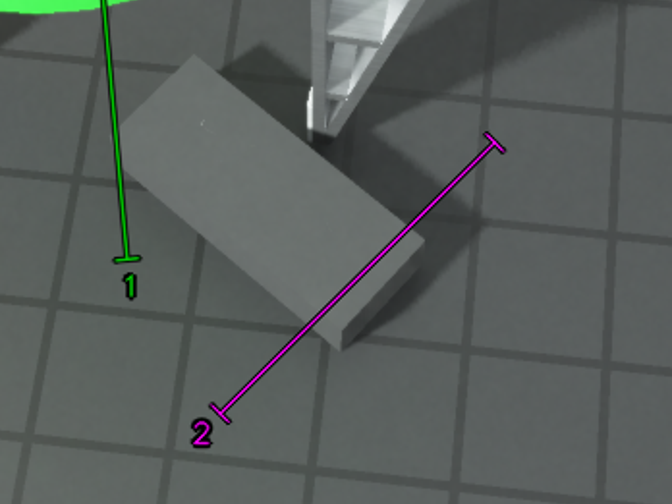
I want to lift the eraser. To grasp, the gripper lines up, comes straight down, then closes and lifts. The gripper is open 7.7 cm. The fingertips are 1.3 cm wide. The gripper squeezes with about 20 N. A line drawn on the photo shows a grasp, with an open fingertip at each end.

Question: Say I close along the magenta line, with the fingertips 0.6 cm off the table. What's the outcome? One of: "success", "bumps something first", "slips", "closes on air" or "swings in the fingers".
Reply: success
